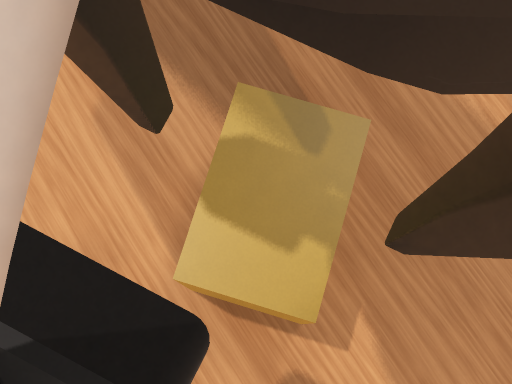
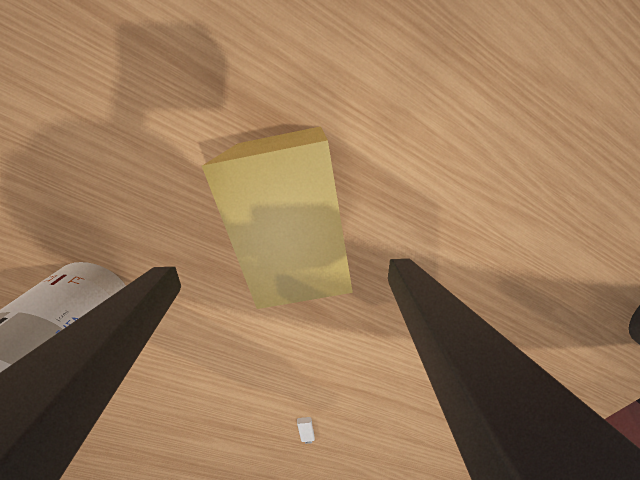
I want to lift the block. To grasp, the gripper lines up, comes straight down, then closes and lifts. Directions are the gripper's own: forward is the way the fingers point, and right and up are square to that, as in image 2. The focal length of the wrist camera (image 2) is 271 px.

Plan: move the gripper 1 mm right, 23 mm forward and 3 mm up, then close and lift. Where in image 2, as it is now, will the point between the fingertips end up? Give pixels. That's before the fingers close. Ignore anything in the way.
(291, 236)

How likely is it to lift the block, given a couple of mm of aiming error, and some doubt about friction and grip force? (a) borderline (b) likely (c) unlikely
c

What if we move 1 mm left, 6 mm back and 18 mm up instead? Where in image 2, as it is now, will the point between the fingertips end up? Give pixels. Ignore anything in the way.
(276, 232)

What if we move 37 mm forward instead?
(290, 228)

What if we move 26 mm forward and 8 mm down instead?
(290, 255)
